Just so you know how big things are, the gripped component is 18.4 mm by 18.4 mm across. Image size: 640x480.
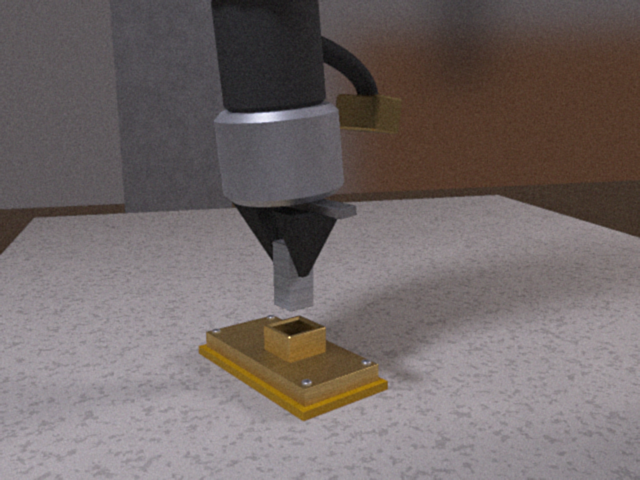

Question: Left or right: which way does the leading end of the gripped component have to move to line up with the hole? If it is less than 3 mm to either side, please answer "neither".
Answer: neither

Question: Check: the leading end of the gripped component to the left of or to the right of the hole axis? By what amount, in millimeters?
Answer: 0 mm

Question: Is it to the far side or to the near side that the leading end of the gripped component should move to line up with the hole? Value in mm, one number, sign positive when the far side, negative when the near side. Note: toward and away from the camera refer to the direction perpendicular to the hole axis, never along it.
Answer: 1

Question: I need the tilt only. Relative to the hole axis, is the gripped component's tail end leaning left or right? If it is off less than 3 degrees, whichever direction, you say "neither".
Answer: neither

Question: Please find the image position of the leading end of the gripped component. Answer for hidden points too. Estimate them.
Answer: (293, 305)

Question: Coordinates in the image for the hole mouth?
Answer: (294, 325)

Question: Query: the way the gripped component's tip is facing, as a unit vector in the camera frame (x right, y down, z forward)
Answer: [0.01, 0.97, 0.22]

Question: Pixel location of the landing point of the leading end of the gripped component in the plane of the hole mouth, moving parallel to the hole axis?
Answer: (294, 326)

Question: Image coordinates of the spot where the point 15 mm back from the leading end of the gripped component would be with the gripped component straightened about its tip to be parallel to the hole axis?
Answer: (293, 283)
